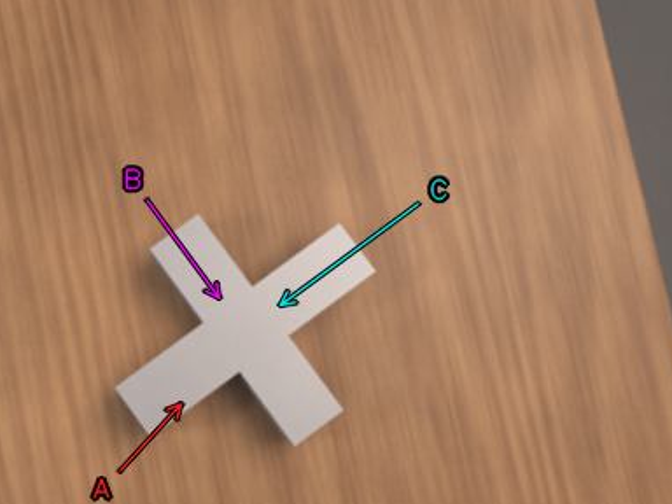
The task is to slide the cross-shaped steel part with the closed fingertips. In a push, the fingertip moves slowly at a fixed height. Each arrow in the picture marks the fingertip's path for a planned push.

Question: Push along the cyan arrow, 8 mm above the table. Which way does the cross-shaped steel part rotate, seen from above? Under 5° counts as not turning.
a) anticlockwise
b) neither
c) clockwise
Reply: b

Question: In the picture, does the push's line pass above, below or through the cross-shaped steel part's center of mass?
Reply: Through it

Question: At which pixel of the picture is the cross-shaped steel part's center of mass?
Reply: (243, 330)

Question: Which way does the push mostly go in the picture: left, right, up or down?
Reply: left
